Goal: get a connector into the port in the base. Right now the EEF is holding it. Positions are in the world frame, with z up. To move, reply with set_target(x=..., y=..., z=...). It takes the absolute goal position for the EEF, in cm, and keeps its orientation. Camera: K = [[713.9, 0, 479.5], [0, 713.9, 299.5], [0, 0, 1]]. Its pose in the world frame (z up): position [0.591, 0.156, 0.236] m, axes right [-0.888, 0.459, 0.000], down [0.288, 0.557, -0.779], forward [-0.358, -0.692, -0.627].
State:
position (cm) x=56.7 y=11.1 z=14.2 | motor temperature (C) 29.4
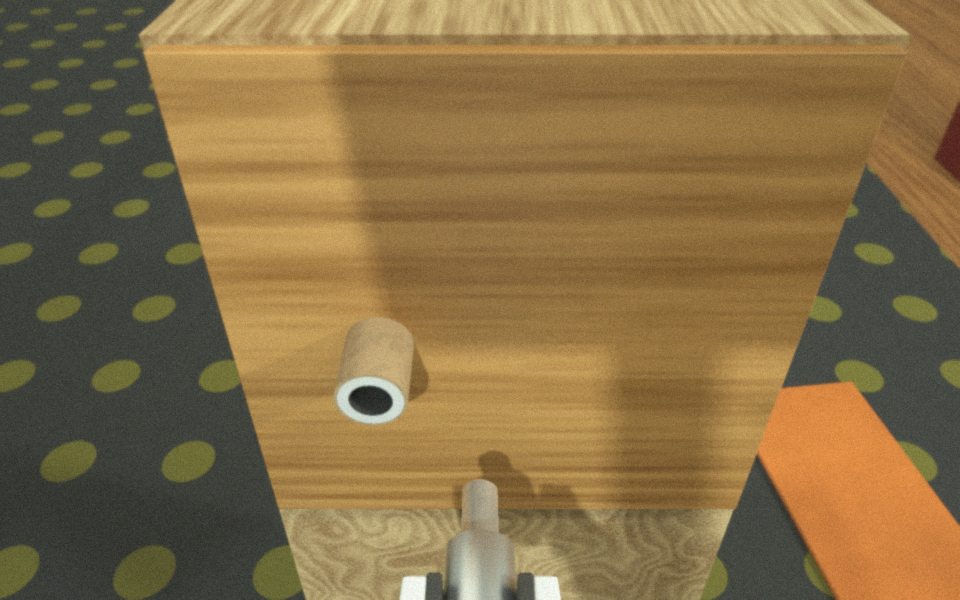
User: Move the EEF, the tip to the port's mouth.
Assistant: set_target(x=58.1, y=10.4, z=16.1)
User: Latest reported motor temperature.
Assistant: 29.4 C
